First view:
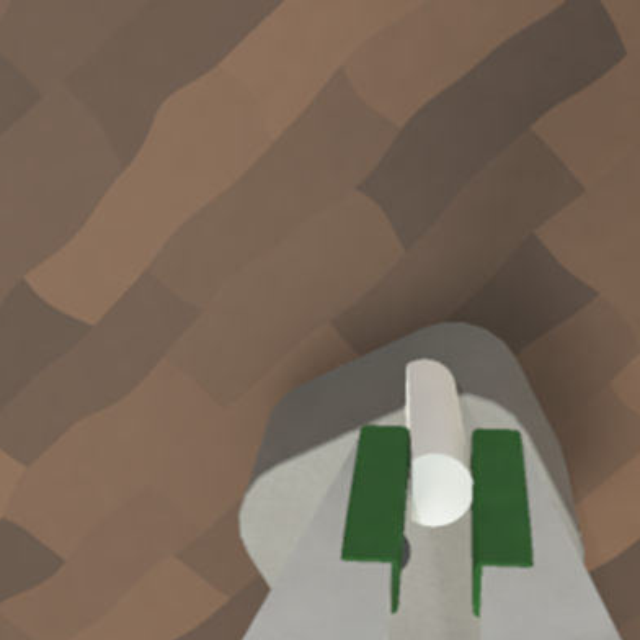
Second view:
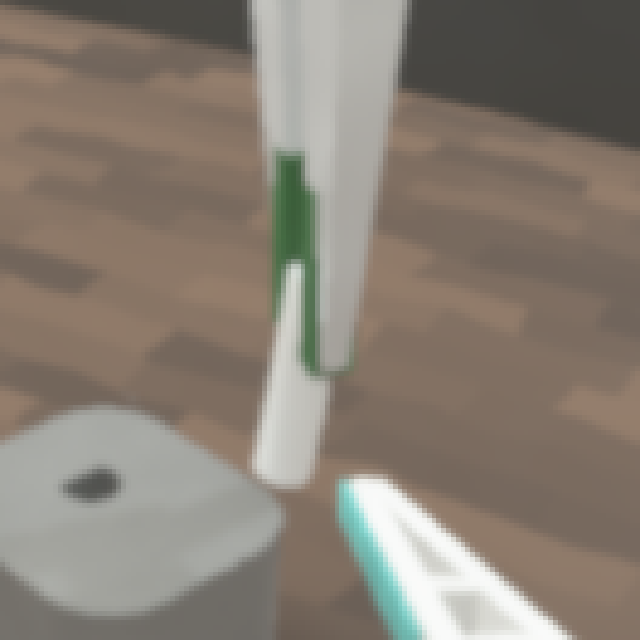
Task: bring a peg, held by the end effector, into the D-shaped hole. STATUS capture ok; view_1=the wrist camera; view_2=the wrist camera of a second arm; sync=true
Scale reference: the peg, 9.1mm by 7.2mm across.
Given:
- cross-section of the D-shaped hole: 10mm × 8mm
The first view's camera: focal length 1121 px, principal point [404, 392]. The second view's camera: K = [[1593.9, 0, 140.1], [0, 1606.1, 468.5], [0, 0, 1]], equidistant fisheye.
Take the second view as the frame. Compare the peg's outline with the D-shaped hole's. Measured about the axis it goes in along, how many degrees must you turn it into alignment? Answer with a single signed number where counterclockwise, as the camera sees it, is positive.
+28 degrees
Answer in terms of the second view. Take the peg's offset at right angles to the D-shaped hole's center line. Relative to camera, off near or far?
Far
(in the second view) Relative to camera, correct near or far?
Near
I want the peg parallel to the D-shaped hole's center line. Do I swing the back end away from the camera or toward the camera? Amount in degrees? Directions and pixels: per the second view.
Away, 1 degree
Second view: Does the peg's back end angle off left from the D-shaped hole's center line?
No
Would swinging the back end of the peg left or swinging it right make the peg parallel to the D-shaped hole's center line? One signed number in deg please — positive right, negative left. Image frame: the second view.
-6
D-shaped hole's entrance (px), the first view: [379, 551]
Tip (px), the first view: [424, 389]
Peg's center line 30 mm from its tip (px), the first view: [432, 471]
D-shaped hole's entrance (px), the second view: [91, 484]
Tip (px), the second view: [282, 469]
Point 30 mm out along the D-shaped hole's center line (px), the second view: [90, 317]
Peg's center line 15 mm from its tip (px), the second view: [297, 390]
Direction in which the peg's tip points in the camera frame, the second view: [-0.11, 0.81, 0.57]
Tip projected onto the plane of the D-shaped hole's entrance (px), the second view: [281, 483]
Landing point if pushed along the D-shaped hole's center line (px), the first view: [424, 381]
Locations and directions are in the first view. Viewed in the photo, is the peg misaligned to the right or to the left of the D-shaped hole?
Right
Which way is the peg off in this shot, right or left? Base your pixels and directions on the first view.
It's off to the right.
